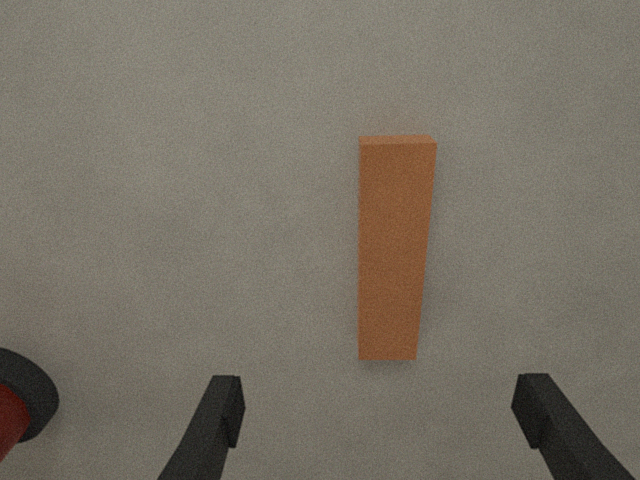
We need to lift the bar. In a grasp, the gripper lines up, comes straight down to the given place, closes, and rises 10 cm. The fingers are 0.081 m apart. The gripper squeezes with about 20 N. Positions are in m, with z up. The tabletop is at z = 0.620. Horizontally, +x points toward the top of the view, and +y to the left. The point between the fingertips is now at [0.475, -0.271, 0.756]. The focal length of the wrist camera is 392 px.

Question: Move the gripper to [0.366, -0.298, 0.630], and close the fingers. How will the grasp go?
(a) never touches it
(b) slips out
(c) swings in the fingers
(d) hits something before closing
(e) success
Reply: a

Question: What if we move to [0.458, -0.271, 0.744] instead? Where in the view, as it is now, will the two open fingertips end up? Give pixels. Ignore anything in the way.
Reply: [254, 400] and [488, 400]

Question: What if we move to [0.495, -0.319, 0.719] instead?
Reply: [389, 276] and [620, 271]

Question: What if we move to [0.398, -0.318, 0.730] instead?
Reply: [372, 475] and [558, 476]

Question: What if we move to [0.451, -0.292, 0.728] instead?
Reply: [315, 381] and [524, 380]

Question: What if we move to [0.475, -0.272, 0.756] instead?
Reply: [246, 391] and [517, 390]

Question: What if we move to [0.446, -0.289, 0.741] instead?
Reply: [307, 420] and [530, 419]
